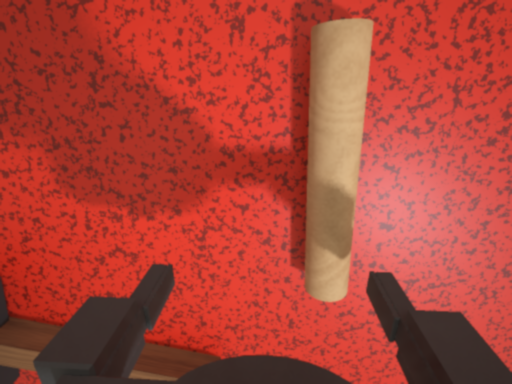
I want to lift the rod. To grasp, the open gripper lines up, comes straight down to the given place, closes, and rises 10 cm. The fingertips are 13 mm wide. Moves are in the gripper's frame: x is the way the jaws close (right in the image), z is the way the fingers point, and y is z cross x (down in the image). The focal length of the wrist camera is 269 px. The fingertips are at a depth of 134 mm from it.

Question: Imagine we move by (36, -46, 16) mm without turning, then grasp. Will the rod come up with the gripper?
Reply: No

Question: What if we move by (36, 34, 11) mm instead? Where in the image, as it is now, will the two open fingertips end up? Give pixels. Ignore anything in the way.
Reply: (248, 312) and (417, 319)

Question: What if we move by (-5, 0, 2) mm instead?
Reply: (165, 271) and (355, 278)
